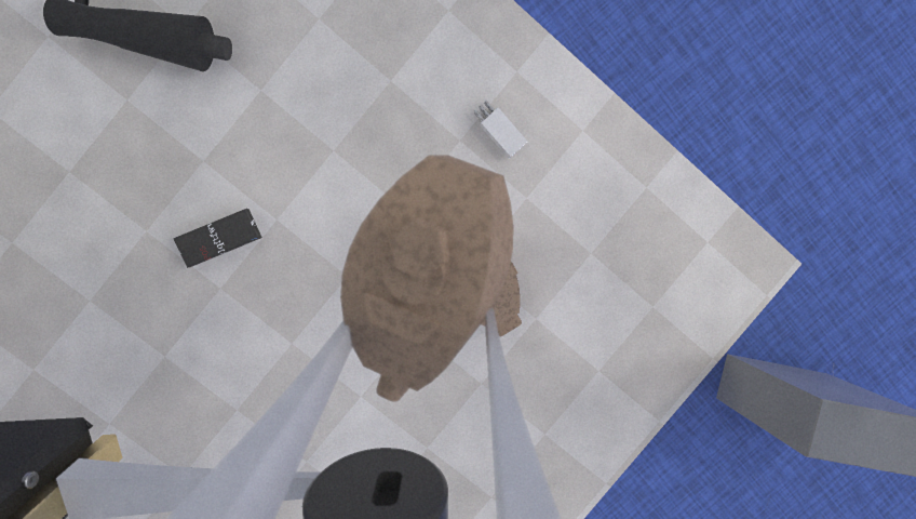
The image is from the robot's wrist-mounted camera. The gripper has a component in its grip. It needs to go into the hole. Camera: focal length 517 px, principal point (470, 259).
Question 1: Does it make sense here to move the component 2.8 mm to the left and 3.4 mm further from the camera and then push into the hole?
No. That move goes the wrong way. Swing the component's tail end 17° to the left and 3° further from the camera, pivoting on its tip. Roll it 16° anticlockwise, as seen from its tail end. Move the component 2.8 mm to the left and 3.4 mm nearer to the camera. Then slide it straight in.

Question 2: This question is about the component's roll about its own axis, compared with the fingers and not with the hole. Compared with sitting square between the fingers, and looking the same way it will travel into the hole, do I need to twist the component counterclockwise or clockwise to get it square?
counterclockwise

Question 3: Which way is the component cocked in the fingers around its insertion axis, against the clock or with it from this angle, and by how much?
With the clock, 16°

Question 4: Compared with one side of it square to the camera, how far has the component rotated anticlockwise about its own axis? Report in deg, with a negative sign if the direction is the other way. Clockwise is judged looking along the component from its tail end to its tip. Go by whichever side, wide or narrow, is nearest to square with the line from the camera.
-14
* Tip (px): (394, 388)
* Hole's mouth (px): (387, 487)
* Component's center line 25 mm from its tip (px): (421, 306)
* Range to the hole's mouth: 16.0 cm
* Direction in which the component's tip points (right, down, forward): [-0.32, 0.91, 0.26]
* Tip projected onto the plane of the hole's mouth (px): (397, 478)
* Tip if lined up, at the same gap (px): (384, 395)
